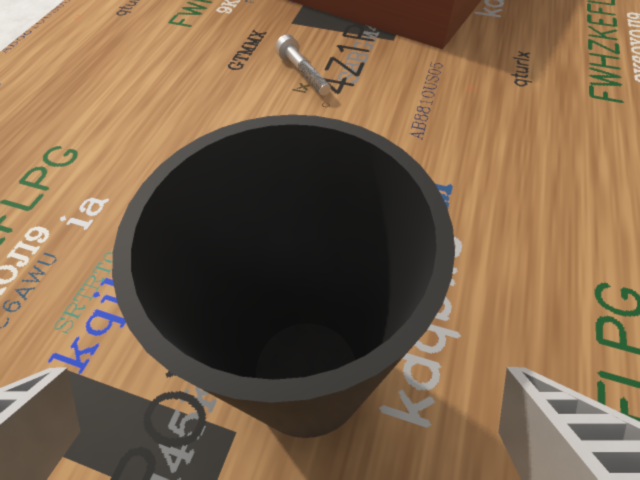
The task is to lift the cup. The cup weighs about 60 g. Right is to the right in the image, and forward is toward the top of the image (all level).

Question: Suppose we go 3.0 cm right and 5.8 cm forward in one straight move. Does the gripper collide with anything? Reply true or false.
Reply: true
